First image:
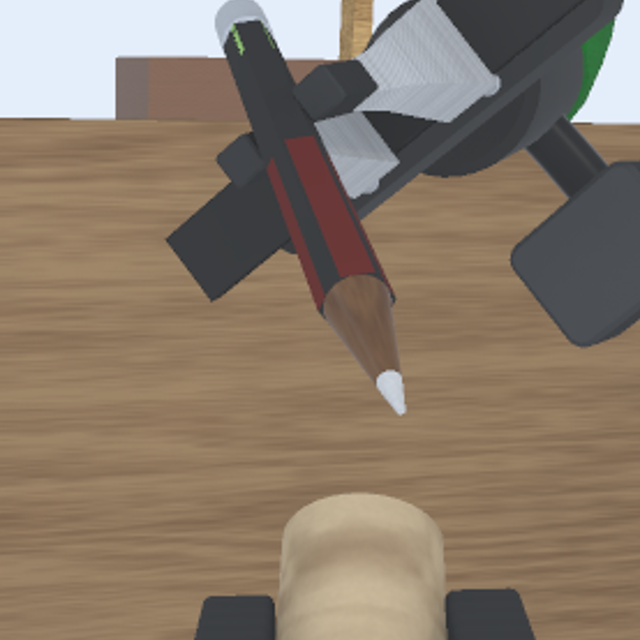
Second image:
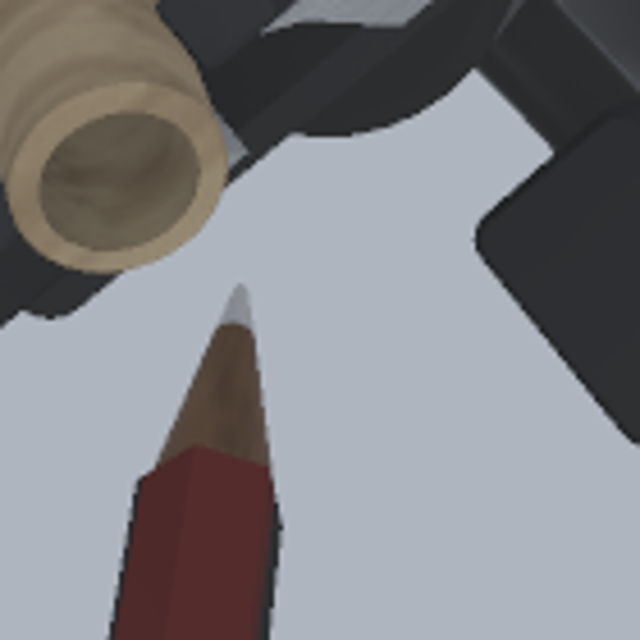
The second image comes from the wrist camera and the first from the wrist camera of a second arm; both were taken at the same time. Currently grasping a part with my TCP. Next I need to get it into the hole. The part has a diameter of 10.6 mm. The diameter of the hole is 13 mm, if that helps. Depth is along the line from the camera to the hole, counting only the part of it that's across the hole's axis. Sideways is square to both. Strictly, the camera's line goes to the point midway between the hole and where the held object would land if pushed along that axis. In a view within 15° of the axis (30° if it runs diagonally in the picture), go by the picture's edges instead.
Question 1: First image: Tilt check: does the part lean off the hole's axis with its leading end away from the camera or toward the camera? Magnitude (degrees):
12° toward

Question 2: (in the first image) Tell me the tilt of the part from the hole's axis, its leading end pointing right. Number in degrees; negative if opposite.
13

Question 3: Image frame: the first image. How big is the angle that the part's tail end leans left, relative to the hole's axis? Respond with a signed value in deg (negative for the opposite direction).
13

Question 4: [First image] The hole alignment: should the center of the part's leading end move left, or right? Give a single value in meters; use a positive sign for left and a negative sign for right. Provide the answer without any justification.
0.0044

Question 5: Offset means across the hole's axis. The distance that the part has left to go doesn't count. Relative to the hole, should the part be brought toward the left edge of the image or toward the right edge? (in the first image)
It should be brought toward the left edge.

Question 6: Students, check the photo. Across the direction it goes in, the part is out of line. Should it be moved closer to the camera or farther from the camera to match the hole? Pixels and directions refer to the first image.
Farther

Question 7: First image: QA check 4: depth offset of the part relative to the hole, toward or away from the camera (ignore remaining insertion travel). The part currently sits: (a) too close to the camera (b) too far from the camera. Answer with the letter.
a
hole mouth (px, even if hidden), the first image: (362, 540)
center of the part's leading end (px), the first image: (401, 410)
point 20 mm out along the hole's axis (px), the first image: (363, 407)
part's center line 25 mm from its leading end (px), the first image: (356, 302)
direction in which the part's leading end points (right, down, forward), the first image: [0.10, 0.54, -0.84]
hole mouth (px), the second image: (119, 183)
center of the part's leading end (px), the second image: (240, 290)
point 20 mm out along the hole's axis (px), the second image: (169, 334)
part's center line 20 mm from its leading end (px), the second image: (215, 461)
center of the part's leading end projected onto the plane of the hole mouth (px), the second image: (198, 177)
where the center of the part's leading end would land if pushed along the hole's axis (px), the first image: (402, 515)

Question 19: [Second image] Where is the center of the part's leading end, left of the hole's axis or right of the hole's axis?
right

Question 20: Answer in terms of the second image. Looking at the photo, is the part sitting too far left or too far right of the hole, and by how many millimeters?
Too far right, 6.0 mm
